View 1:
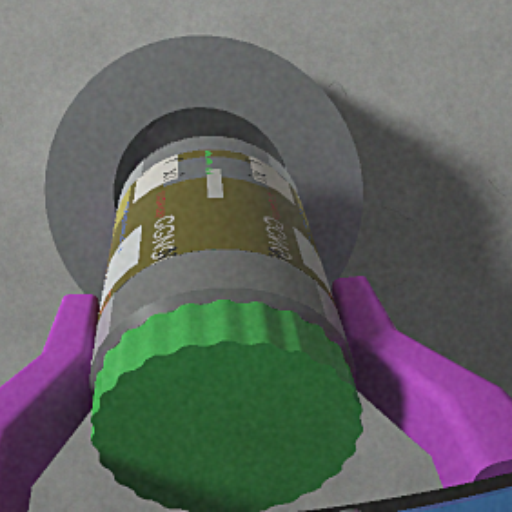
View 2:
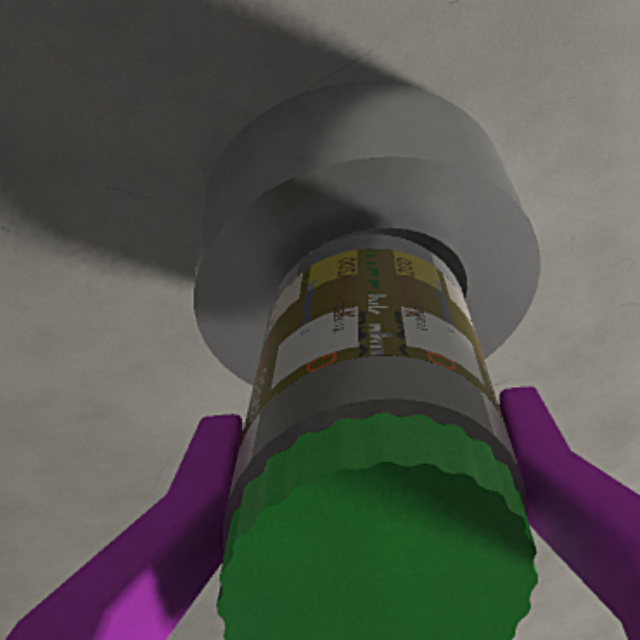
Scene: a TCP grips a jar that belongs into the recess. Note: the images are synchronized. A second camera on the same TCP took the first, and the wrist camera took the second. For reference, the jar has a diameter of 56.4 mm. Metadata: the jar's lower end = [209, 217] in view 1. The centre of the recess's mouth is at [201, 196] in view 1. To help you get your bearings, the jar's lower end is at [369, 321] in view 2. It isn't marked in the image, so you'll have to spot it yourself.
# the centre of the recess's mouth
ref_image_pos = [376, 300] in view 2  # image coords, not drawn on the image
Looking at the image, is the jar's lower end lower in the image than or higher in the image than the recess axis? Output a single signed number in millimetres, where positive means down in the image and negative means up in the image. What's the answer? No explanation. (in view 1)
+4.4

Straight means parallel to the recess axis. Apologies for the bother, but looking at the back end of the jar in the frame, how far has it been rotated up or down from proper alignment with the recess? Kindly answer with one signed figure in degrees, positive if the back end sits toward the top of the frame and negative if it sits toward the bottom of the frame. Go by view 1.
-18°

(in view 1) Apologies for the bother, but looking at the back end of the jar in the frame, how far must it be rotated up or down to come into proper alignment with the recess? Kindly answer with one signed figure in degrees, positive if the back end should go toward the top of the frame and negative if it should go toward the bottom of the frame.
+18°

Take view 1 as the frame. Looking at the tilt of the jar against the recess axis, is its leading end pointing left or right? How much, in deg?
Left, 5°

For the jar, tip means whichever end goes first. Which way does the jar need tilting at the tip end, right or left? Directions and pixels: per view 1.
Right
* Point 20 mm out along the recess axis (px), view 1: [196, 208]
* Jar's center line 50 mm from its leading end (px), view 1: [217, 319]
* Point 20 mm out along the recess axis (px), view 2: [384, 350]
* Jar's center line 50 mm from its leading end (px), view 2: [375, 436]
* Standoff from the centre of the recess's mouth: 12.2 mm
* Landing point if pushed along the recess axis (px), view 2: [365, 291]
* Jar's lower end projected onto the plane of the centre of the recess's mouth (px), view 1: [212, 209]

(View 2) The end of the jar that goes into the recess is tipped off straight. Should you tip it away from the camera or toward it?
toward

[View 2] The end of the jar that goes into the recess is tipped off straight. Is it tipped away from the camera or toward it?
away
